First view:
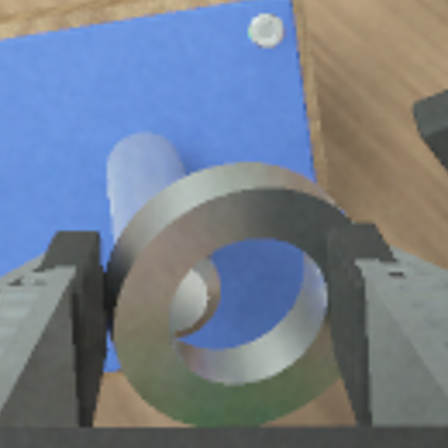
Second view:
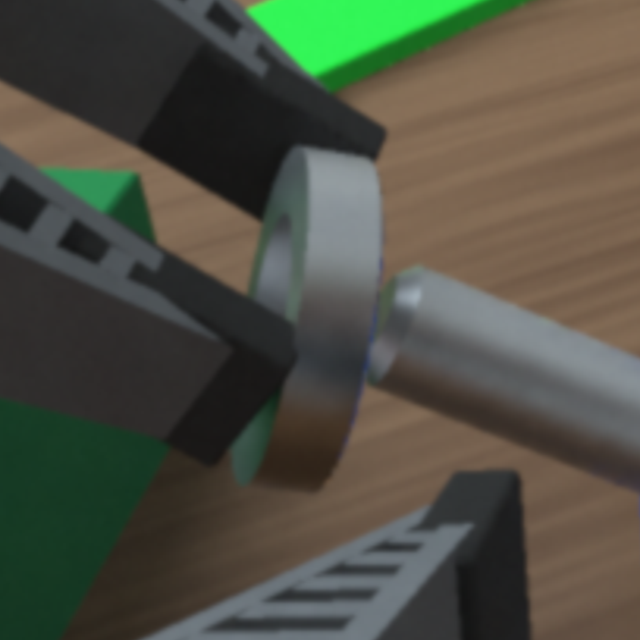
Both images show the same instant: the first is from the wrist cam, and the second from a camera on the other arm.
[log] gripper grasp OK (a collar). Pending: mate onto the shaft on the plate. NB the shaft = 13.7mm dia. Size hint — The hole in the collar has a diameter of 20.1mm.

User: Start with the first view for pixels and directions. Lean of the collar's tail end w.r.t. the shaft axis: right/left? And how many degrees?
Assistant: 8° right
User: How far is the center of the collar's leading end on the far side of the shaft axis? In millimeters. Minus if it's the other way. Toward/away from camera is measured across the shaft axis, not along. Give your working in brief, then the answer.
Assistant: The first view: leading end at [229, 281], shaft at [170, 297]
The second view: leading end at [338, 323], shaft at [377, 318]
Let g be the gap along the axis, d the offset away from the first view's camera, and s the offset to the right in the first view
s ≈ 7.8 mm
In the first view it looks -0.6 mm out along the axis: 0.42 g + 0.9 d - 0.06 s = -0.6
In the second view it looks 3.3 mm out along the axis: 0.98 g + 0.1 d - 0.17 s = 3.3
Solving: g = 5.0 mm, d = -2.5 mm
Answer: -2.5
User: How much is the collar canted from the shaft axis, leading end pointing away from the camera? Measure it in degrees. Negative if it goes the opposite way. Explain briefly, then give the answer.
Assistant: If it were straight, the collar would be seen about 25° from end-on
It's seen about 37° from end-on
Its tail end leans 37 - 25 = 12° away from the camera, so its leading end points towards the camera
Answer: -12
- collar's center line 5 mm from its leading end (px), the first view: [242, 303]
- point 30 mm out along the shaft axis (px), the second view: [105, 206]
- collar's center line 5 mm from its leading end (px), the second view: [289, 316]
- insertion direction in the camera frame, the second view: [0.88, 0.41, 0.26]
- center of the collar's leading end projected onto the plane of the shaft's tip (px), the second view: [384, 341]
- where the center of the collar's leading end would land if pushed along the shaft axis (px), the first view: [223, 265]
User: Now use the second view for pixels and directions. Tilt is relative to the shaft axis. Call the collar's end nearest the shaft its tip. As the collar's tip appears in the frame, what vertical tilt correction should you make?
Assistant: Tip tilted down
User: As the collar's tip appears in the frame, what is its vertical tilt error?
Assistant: Tip tilted up
